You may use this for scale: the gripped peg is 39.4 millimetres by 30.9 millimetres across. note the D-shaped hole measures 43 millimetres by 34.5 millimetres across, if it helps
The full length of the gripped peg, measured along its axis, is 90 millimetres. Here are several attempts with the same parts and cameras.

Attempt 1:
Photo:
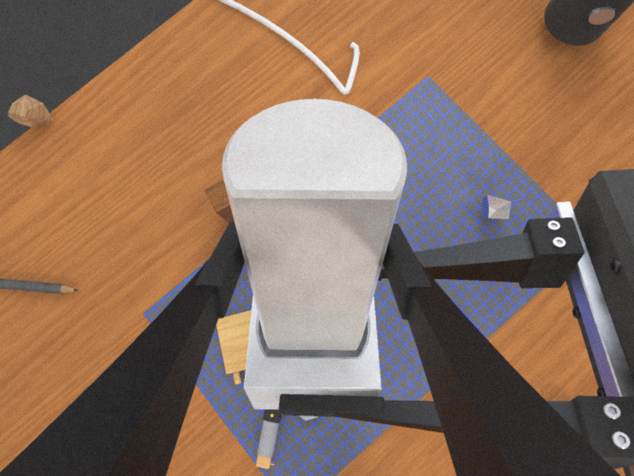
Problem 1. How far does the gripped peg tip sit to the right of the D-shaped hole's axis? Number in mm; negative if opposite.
0.0
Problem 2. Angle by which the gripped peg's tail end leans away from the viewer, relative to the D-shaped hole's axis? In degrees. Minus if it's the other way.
0
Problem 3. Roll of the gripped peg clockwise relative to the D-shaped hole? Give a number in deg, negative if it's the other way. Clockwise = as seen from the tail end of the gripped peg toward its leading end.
0
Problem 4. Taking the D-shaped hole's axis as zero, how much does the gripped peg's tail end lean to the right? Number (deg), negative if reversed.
0
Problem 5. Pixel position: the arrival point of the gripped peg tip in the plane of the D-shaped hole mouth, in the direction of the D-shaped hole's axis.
[313, 323]
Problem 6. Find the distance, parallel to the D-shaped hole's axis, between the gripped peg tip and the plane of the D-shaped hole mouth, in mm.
0.4 mm

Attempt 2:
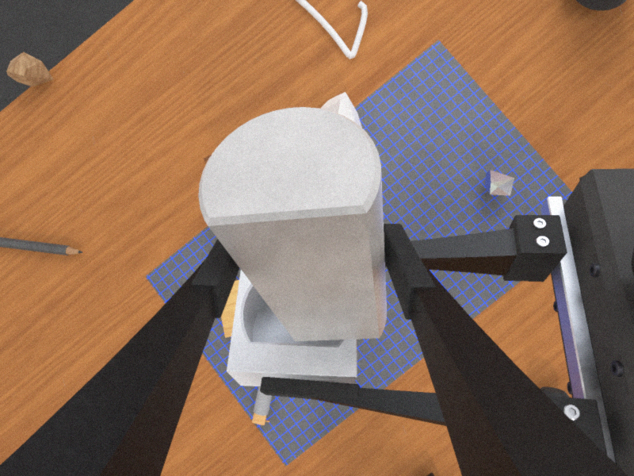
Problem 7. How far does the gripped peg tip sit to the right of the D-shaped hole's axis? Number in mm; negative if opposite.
16.3
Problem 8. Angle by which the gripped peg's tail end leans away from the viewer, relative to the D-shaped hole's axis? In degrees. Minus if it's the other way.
1
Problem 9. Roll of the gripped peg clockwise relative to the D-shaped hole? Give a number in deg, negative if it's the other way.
-2
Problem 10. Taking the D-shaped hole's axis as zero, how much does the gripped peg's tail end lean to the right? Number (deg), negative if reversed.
-10
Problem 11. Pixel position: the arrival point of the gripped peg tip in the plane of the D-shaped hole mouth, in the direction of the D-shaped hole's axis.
[336, 315]
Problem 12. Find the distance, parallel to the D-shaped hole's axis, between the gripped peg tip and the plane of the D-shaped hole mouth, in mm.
3.2 mm
